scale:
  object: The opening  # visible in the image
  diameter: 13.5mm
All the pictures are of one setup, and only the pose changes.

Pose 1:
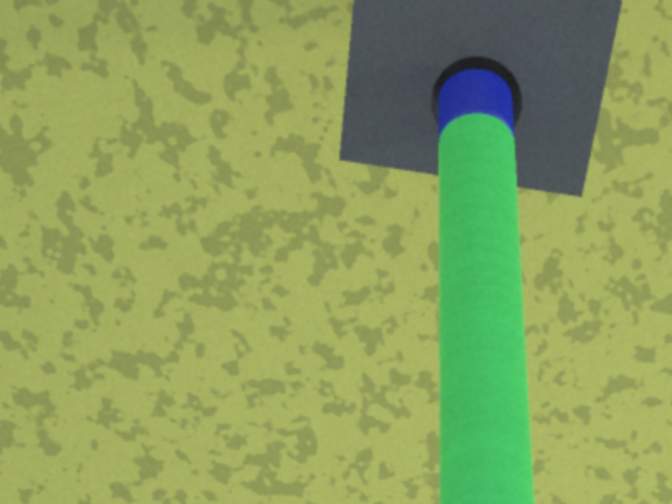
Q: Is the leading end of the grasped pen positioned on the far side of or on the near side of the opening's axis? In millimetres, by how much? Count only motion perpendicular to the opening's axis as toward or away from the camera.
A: 1.8 mm to the near side

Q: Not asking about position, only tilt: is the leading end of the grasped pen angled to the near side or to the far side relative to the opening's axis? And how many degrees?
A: 20 degrees to the near side
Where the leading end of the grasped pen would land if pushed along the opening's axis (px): [475, 90]

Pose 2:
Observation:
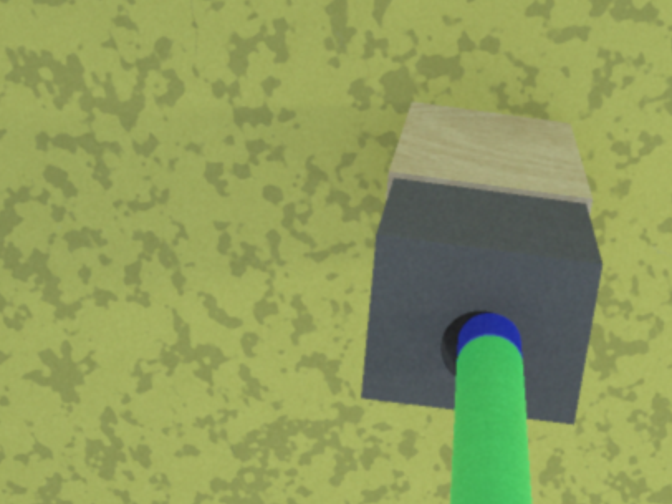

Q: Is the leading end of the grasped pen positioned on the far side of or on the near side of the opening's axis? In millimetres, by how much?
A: 2.2 mm to the near side

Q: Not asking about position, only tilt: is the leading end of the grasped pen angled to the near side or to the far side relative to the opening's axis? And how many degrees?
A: 2 degrees to the near side
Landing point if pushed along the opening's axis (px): [489, 336]

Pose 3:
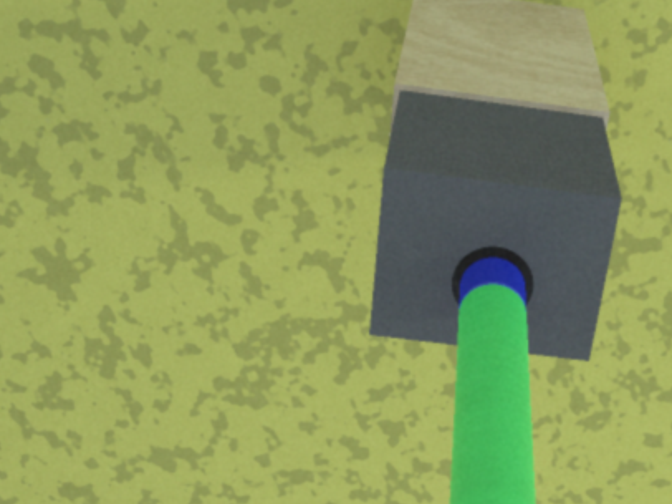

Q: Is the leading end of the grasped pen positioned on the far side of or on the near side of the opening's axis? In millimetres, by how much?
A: 0.0 mm

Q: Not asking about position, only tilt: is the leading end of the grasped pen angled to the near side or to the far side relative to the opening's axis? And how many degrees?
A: 0 degrees
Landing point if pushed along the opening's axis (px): [492, 284]

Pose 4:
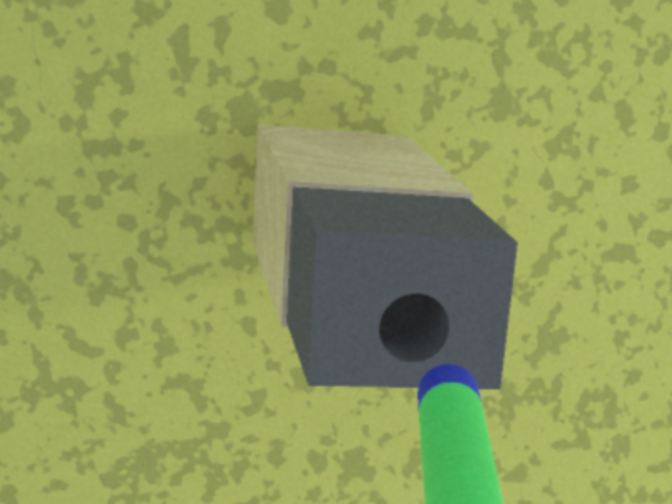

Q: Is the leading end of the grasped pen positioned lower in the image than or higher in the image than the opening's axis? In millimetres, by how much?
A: 3.3 mm lower

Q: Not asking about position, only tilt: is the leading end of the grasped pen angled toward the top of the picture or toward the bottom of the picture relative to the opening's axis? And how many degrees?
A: 2 degrees down
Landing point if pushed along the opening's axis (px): [418, 344]

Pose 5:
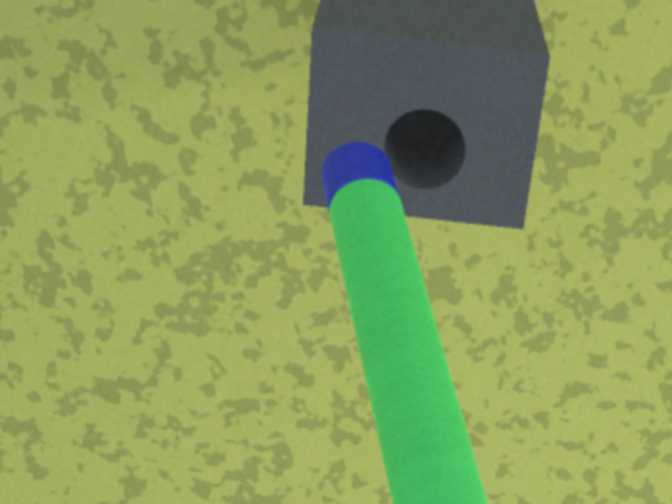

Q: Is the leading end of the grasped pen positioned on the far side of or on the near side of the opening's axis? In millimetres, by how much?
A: 1.9 mm to the near side

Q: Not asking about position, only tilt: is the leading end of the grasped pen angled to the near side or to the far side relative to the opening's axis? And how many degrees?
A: 12 degrees to the near side
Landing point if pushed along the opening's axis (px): [360, 131]

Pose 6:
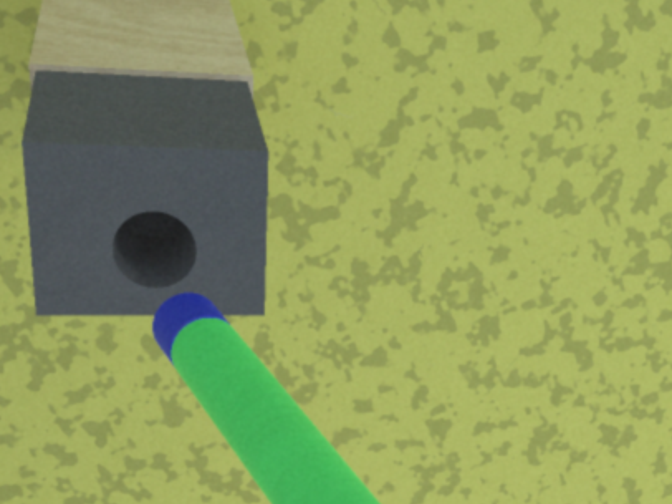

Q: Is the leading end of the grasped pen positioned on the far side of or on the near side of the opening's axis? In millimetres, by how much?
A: 4.4 mm to the far side

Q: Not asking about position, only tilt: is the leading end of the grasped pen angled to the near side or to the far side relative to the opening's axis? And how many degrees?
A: 1 degree to the far side
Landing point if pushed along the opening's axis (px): [179, 274]
